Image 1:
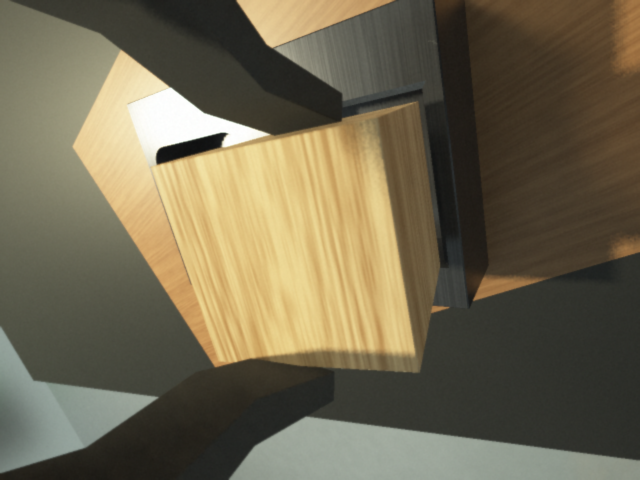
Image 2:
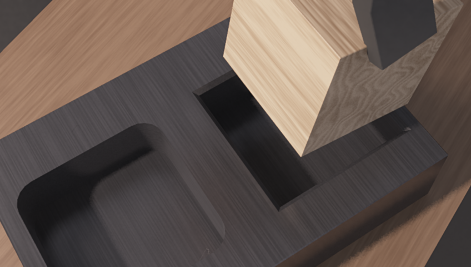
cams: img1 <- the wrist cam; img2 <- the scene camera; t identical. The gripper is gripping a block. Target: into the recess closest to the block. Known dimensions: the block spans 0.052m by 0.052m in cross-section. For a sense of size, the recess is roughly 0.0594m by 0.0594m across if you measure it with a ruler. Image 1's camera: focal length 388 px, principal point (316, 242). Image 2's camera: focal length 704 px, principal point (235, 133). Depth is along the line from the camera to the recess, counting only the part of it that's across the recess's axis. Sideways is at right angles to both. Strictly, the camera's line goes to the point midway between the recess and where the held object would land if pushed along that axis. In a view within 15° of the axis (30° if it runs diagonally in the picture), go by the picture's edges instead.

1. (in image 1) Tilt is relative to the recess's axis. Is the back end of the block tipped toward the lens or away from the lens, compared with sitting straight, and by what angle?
Toward the lens, 11°
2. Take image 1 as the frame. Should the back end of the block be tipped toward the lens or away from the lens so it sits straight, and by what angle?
Away from the lens, 11°
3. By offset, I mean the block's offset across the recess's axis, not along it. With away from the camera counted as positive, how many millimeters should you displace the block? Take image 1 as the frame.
6.5 mm
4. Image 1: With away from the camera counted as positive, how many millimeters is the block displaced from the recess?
-6.5 mm
